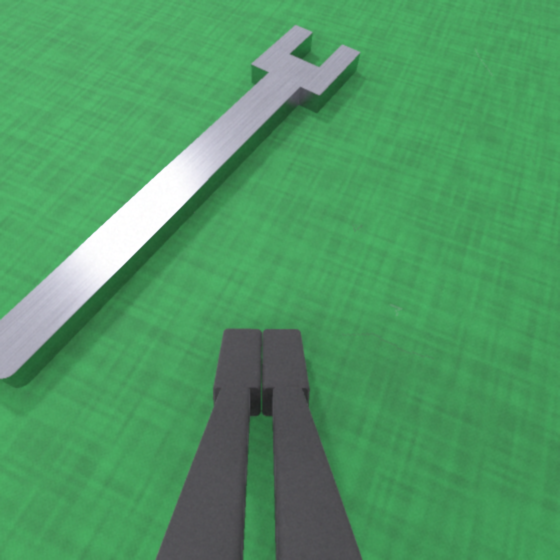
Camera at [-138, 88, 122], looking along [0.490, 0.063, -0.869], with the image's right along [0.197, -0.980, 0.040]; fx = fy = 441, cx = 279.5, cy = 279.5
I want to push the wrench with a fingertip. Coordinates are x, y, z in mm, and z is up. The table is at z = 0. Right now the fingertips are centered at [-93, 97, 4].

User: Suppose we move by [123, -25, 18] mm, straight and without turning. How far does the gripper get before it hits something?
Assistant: All the way
